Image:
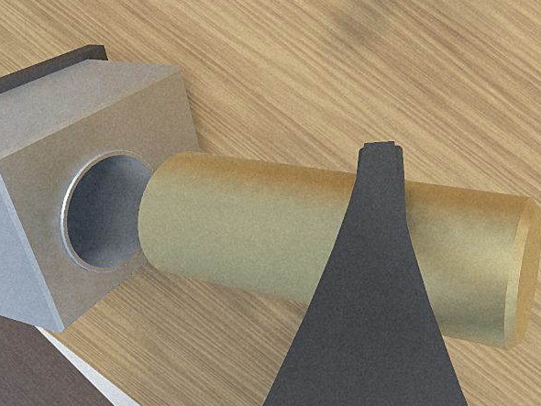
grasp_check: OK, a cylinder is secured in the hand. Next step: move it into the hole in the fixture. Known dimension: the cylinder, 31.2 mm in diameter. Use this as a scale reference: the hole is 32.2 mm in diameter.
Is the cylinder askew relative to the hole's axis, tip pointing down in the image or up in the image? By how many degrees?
0°
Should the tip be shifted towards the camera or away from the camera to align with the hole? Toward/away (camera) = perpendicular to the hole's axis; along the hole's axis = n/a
away
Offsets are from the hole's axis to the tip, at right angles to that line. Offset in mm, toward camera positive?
7.1 mm
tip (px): [178, 210]
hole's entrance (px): [116, 211]
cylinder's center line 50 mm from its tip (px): [354, 242]
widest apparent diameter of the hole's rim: 116 px
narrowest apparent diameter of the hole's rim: 86 px
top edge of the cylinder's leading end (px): [191, 158]
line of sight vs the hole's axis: 45°
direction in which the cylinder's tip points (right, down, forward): [-0.92, -0.12, 0.36]
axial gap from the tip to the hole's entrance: 27.3 mm
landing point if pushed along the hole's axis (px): [99, 196]
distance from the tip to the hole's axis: 7.8 mm
